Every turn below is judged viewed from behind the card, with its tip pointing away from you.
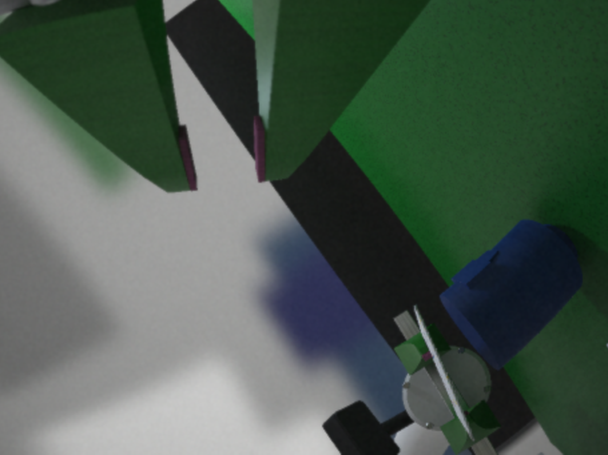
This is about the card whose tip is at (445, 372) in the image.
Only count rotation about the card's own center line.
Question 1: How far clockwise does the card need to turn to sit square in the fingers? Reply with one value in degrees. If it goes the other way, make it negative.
7
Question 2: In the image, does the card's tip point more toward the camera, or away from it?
toward
